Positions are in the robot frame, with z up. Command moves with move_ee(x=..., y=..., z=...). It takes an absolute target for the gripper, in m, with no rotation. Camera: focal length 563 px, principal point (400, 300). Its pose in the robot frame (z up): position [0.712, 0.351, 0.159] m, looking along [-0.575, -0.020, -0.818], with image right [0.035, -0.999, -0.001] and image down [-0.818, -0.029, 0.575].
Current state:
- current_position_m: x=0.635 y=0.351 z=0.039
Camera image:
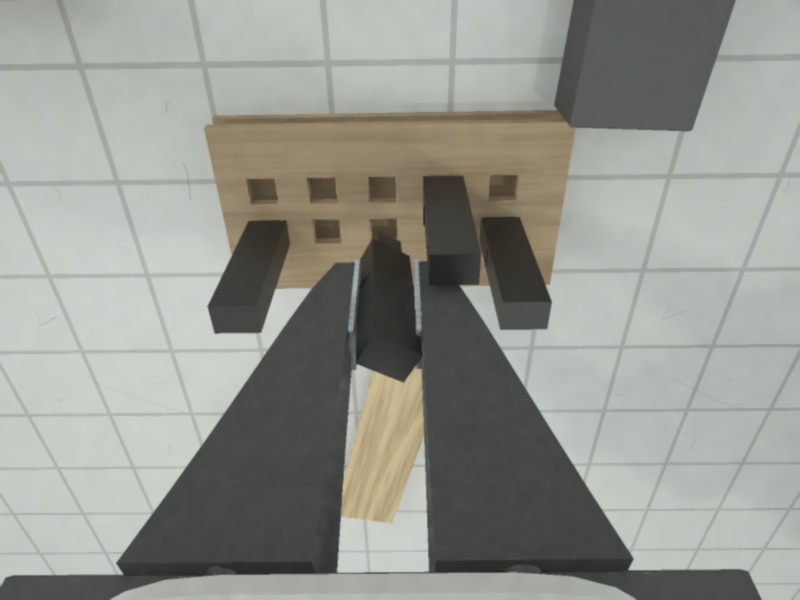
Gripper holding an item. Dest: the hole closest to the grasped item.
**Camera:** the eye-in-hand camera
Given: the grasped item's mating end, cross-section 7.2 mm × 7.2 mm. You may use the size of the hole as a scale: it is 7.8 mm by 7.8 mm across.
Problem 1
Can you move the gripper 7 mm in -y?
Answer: move_ee(x=0.635, y=0.344, z=0.039)
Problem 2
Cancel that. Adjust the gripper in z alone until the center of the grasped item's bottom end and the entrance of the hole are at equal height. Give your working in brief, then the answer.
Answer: Now at x=0.635 y=0.351 z=0.039
Move by x=0.000 y=0.000 z=-0.012
x: 0.635 + 0.000 = 0.635
y: 0.351 + 0.000 = 0.351
z: 0.039 - 0.012 = 0.027
Answer: move_ee(x=0.635, y=0.351, z=0.027)
